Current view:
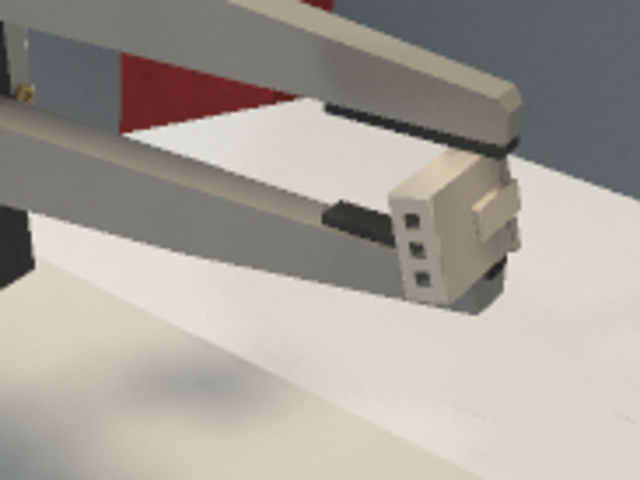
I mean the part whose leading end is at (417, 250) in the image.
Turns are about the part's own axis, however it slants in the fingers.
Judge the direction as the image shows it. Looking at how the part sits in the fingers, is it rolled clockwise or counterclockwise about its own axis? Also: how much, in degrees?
counterclockwise, 14 degrees
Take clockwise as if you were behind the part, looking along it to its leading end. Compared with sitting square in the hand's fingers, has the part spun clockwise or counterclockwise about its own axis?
clockwise
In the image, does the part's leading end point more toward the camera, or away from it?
toward
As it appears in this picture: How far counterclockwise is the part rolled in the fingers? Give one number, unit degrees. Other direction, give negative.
14
